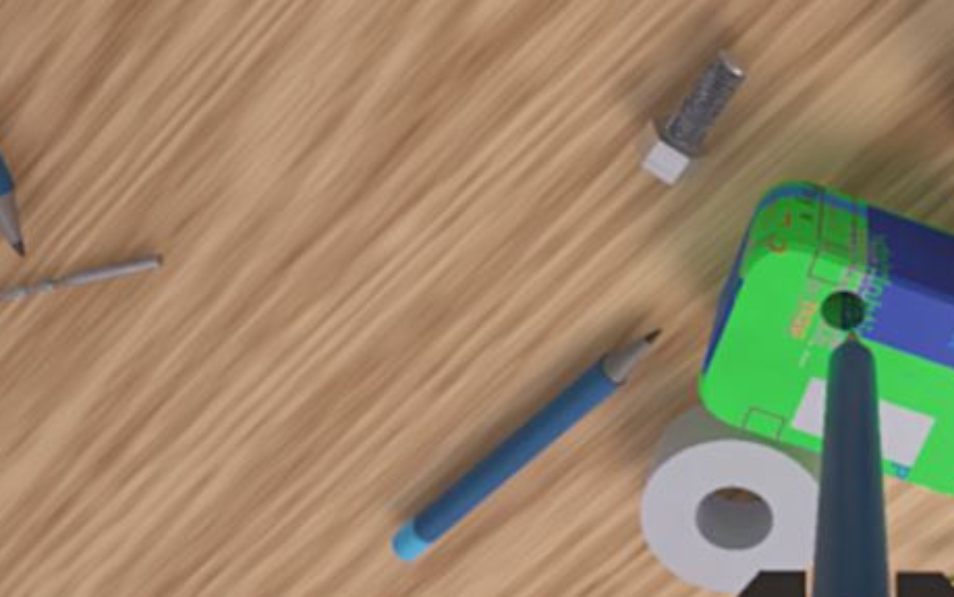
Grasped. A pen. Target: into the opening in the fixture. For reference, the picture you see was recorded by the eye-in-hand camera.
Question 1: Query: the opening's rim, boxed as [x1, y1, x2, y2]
[820, 290, 866, 330]
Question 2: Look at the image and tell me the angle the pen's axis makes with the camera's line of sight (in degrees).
19°
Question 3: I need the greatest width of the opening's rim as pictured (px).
46 px
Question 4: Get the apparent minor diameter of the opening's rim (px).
40 px
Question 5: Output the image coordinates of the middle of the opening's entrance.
(843, 310)
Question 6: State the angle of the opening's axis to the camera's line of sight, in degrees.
35°
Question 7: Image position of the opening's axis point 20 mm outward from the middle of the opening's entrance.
(841, 364)
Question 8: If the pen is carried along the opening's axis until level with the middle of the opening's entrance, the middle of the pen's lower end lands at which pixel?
(852, 278)
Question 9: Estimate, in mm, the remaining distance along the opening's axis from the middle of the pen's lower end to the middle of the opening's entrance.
20.5 mm
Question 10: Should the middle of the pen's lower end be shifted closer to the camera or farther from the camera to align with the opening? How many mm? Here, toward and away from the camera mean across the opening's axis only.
Farther, 8.7 mm
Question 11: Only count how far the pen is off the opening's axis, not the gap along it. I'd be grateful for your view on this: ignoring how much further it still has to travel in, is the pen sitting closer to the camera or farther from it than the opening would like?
closer
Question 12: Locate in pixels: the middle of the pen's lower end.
(852, 332)
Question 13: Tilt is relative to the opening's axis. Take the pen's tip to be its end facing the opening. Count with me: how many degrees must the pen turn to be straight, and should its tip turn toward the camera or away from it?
17 degrees, toward the camera.
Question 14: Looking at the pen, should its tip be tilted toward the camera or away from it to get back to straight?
toward
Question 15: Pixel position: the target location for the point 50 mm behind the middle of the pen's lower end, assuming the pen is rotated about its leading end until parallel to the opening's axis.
(849, 520)
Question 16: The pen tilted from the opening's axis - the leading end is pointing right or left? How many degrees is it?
0°
